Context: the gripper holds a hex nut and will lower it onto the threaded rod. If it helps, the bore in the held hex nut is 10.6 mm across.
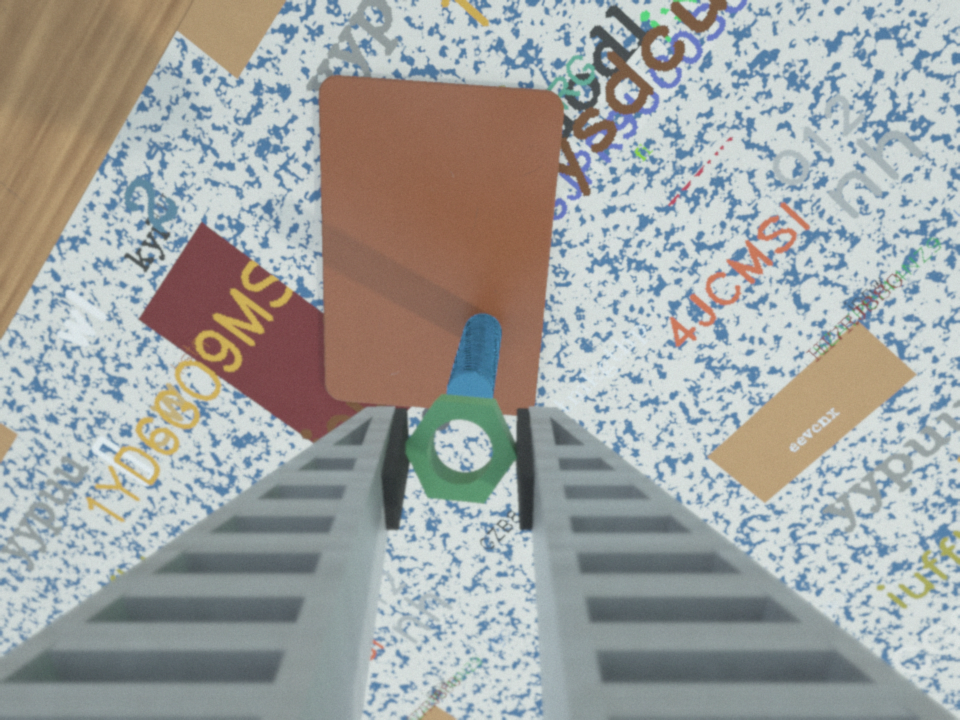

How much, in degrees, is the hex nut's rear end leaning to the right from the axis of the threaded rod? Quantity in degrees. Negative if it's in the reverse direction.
-3
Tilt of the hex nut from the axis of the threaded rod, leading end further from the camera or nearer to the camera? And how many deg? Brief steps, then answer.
Leading end at [464, 441]
10 mm back along its center line: [458, 454]
If it were straight, that would be at [458, 472]
The difference has a component of 15.7 px nearer to the camera
At about 5.46 px/mm, that's 15.7 / 5.46 = 2.9 mm
Its rear end leans asin(2.9 / 10) = 17° that way, so its leading end points further from the camera
Final answer: further, 17°
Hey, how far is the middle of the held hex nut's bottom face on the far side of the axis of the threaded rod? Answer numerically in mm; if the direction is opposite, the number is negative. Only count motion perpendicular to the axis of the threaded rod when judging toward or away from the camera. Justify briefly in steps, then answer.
Leading end at [464, 441], threaded rod at [469, 394]
Gap along the axis ≈ 25.0 mm
Pushed straight on, it lands at [476, 383]
Its miss has a component of 12.1 px nearer to the camera
Scale that way ≈ 4.42 px/mm
Offset = 12.1 / 4.42 = 2.7 mm
Final answer: -2.7
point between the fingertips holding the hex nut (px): [462, 433]
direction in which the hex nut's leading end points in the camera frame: [0.07, -0.08, 0.99]
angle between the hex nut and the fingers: 24°
